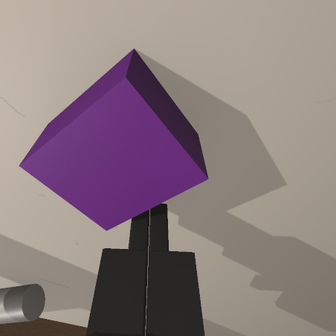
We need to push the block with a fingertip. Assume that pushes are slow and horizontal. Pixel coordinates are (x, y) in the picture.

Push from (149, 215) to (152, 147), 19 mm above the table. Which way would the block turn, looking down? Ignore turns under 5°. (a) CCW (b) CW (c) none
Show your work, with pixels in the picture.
In the picture, it goes mostly up.
The center of mass is at (119, 148).
The push's line passes right of the center of mass.
Pushing up, right of the center of mass, turns it counterclockwise.
Answer: a
